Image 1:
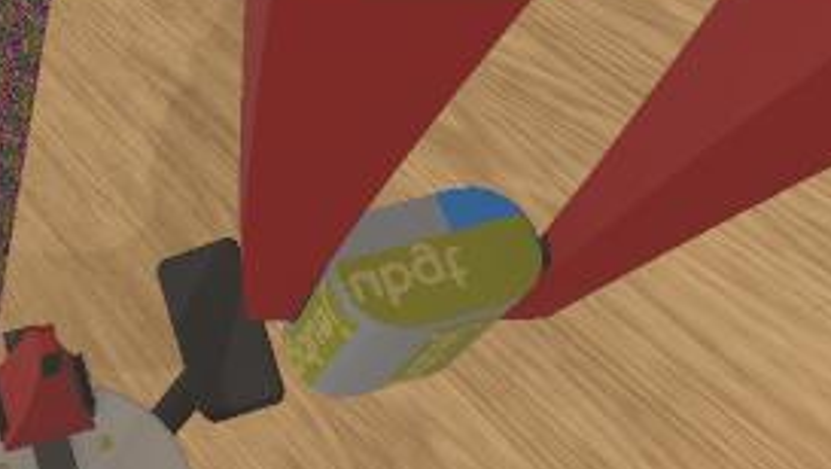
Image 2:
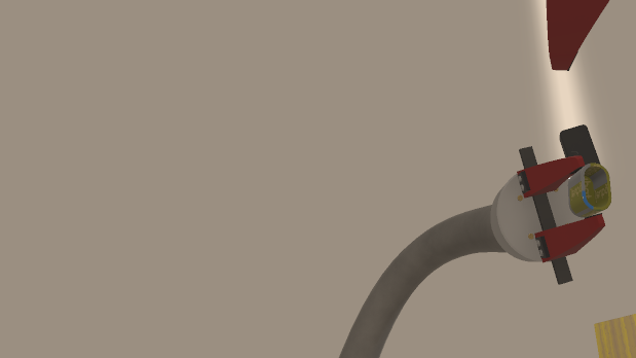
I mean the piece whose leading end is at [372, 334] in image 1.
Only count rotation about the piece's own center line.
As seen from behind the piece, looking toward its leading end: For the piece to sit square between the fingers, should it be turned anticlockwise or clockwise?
Clockwise
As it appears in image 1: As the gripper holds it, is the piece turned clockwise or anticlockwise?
Anticlockwise
